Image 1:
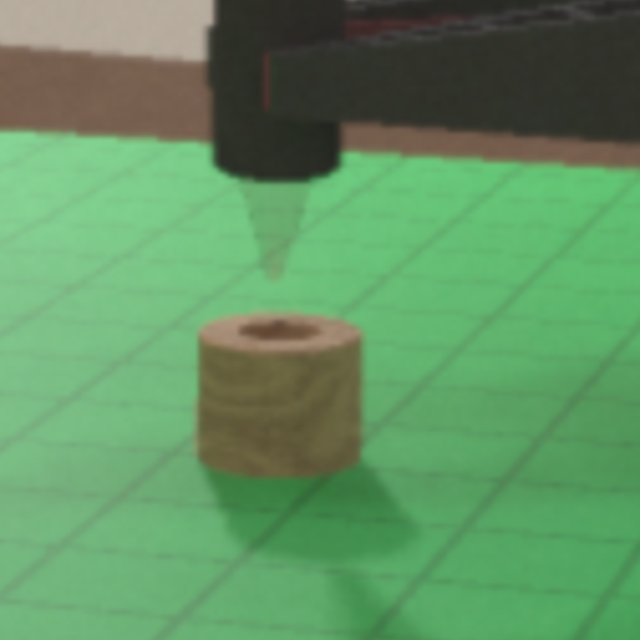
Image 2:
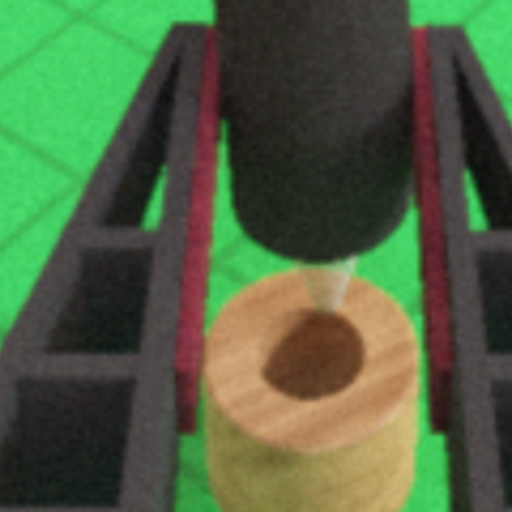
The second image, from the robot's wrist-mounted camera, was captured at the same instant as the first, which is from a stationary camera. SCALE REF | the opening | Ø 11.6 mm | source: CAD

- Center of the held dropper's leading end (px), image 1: (274, 278)
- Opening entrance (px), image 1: (280, 330)
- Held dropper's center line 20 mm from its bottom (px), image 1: (277, 134)
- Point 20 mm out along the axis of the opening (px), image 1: (281, 185)
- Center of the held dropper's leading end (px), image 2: (327, 305)
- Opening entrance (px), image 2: (310, 352)
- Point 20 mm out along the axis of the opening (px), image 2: (309, 215)
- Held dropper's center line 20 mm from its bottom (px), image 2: (320, 162)
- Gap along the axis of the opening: 7 mm
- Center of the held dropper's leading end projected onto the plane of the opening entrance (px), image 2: (327, 350)
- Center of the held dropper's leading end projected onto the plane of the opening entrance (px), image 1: (273, 328)
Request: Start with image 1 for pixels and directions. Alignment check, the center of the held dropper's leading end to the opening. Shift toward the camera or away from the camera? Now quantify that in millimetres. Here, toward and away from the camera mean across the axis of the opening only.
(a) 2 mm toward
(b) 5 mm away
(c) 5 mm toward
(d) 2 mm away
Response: a
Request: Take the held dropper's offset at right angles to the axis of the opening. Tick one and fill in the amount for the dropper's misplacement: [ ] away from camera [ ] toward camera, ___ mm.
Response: Away from camera, 2 mm
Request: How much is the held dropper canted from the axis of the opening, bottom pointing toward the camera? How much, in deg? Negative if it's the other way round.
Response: -2
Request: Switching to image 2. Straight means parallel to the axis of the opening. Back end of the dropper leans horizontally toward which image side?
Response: Left
